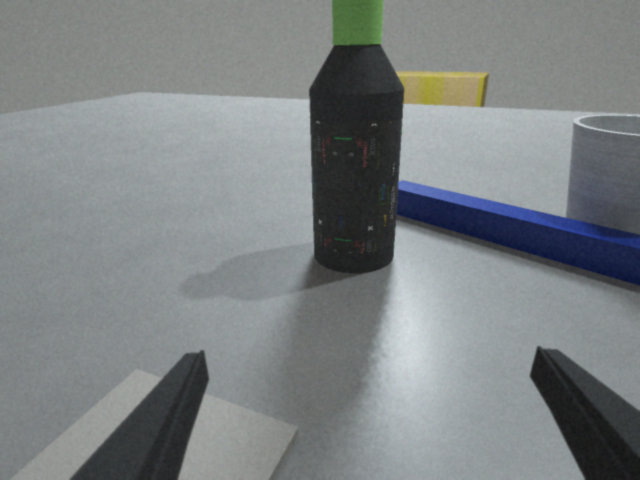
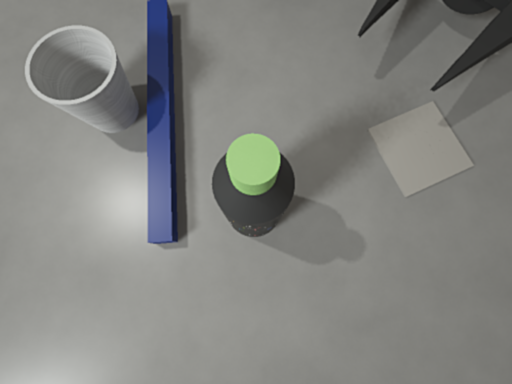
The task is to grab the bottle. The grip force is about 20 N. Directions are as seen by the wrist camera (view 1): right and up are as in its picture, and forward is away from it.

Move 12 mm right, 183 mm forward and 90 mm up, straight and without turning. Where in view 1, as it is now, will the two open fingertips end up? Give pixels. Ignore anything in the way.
(296, 154) and (414, 152)

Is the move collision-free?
Yes

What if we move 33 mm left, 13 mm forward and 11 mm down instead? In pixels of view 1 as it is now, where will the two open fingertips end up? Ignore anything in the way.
(103, 391) and (390, 388)

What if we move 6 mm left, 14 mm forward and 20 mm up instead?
(199, 280) and (486, 276)

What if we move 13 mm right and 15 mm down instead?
(259, 424) and (585, 421)

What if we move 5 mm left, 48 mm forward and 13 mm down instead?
(229, 360) and (452, 358)

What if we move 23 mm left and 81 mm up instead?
(114, 41) and (439, 33)

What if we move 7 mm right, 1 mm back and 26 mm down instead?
(232, 471) and (563, 469)

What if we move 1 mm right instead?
(211, 364) and (537, 361)
